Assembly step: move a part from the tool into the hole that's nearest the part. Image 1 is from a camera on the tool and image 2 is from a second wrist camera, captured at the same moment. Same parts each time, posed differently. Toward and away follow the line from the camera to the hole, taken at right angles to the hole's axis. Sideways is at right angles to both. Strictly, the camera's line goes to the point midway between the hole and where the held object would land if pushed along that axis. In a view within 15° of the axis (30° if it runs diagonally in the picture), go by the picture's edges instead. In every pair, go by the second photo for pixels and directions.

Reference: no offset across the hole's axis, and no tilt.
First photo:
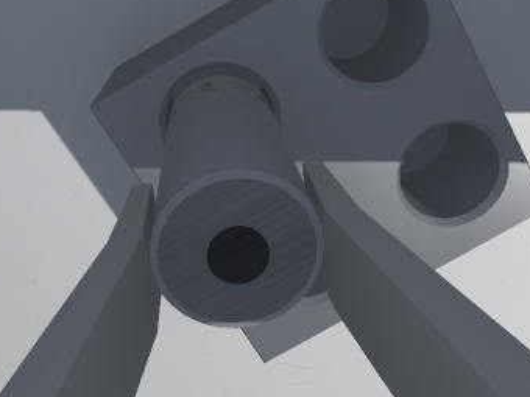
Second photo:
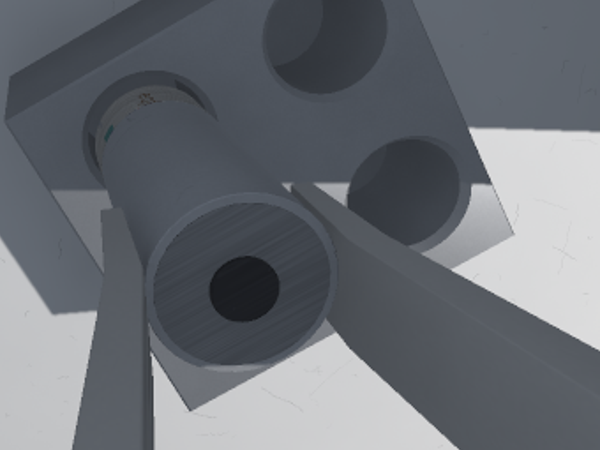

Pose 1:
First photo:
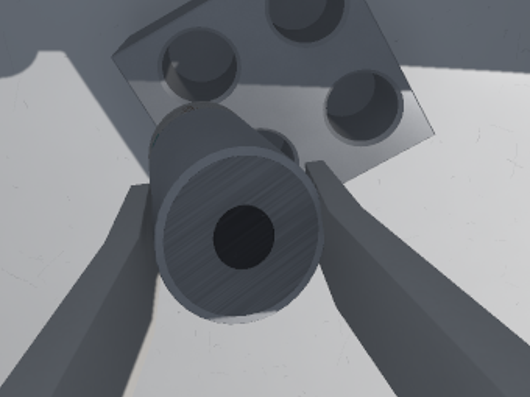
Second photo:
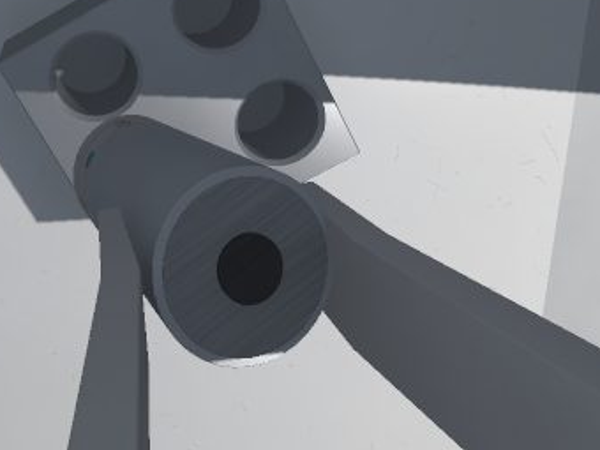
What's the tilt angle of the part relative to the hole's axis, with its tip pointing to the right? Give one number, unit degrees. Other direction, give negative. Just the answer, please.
-12
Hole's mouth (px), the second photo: (96, 77)

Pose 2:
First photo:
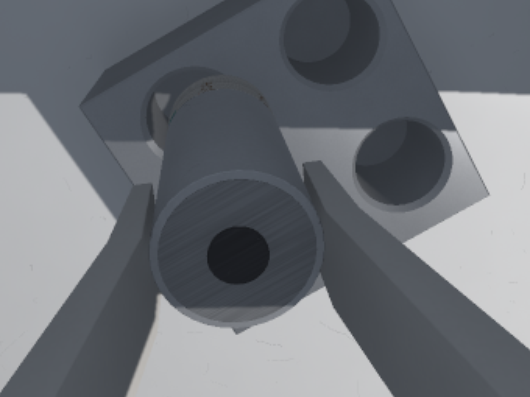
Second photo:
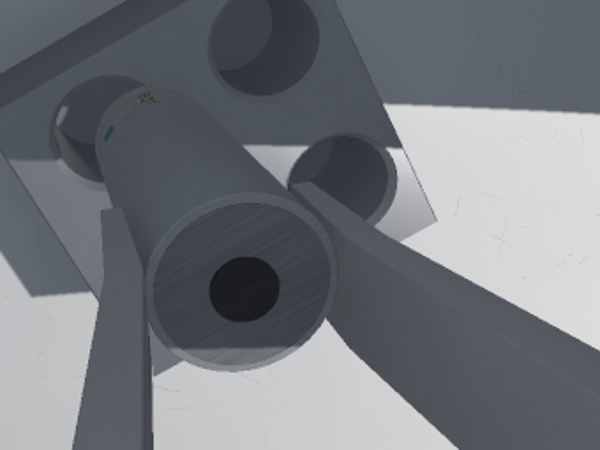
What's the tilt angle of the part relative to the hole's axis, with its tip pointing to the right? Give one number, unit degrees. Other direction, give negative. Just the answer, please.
0
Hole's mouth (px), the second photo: (110, 134)

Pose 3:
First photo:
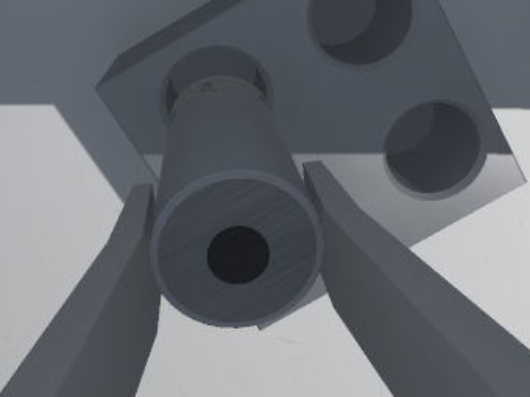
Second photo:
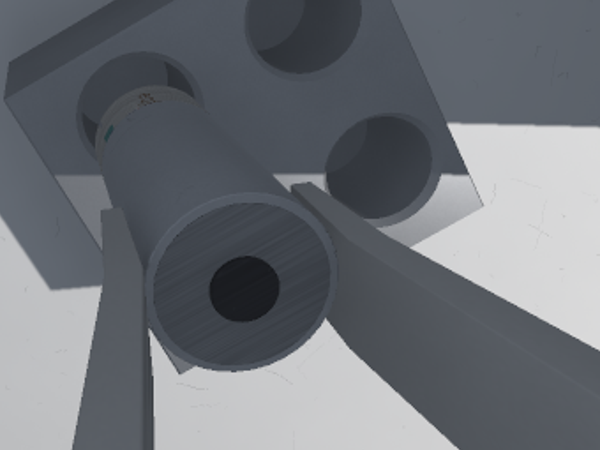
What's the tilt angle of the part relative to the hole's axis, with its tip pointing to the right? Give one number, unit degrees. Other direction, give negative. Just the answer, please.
0
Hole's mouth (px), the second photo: (140, 114)
